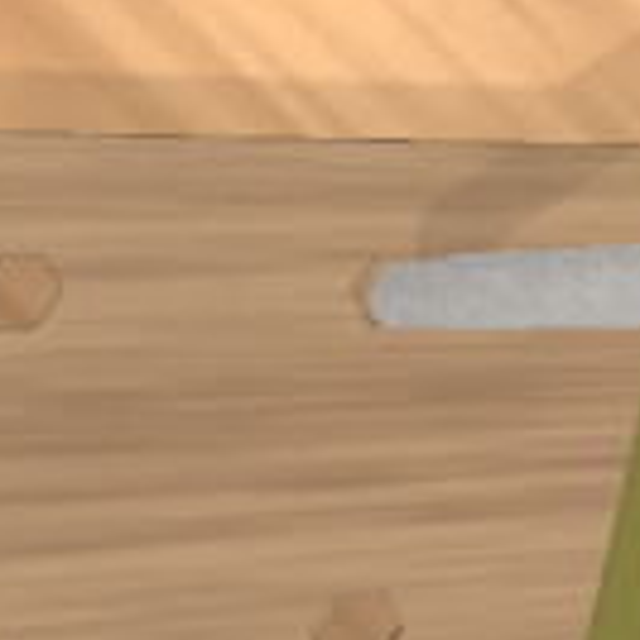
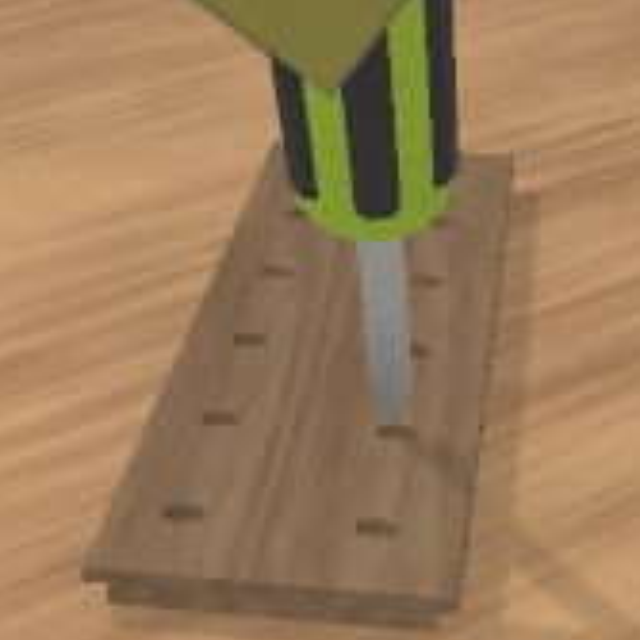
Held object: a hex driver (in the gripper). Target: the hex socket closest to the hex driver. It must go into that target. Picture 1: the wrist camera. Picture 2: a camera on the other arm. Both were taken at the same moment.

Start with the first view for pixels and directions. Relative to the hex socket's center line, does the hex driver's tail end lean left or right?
right
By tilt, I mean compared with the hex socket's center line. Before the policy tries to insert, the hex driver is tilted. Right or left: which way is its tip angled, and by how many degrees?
Left, 31.2 degrees
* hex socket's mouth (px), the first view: (396, 287)
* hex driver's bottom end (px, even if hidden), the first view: (398, 294)
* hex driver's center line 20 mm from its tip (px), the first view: (525, 289)
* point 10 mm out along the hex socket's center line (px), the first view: (401, 284)
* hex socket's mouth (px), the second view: (397, 430)
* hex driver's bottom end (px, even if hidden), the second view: (393, 401)
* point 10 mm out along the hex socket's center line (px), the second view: (398, 382)
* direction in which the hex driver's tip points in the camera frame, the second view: [0.15, 0.43, 0.89]
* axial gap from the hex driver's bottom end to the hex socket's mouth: 6 mm
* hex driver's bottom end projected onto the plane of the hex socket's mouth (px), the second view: (392, 430)
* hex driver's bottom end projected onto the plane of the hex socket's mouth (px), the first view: (395, 296)
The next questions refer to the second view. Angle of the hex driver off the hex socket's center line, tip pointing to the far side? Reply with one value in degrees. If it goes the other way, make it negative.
+31.0
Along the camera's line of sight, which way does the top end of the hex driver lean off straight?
Toward the camera
